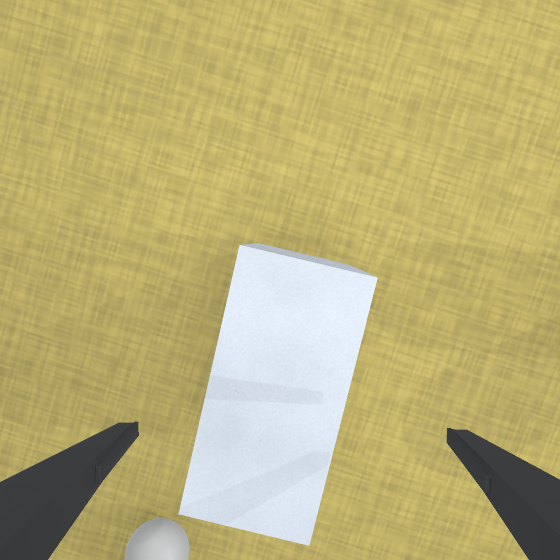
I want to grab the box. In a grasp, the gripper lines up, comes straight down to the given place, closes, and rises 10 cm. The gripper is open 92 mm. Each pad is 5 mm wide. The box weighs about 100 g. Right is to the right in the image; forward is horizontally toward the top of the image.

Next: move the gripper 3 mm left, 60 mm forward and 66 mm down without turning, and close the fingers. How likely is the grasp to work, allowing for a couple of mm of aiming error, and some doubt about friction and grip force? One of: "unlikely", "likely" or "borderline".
unlikely

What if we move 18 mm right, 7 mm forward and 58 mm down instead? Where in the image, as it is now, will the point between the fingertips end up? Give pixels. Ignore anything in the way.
[334, 359]

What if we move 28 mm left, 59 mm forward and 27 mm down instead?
[210, 236]

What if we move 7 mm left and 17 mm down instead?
[269, 411]

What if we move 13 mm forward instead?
[291, 390]
